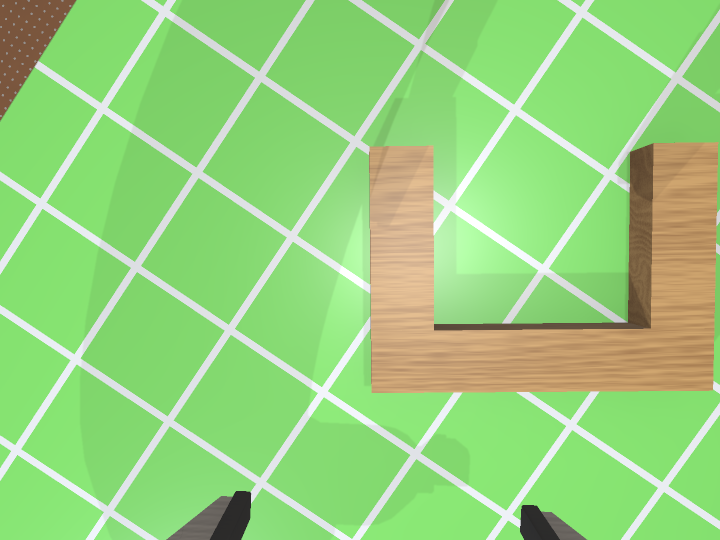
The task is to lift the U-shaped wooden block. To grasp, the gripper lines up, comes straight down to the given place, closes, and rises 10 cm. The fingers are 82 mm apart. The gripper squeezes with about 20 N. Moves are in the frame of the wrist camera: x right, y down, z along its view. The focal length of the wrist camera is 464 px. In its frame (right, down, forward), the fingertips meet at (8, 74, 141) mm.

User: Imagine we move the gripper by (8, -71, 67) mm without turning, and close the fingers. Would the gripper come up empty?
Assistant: No.

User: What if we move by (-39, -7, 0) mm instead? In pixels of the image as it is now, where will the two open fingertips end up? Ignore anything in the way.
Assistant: (123, 483) and (392, 496)

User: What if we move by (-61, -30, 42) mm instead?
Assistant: (121, 375) and (328, 385)

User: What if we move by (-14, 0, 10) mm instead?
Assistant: (216, 489) and (466, 501)

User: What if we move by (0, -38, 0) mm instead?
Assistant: (251, 380) and (519, 393)

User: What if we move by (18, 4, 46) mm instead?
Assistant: (322, 457) and (525, 467)

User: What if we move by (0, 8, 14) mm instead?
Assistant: (261, 506) and (505, 518)

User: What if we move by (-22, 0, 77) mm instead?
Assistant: (242, 422) and (416, 430)
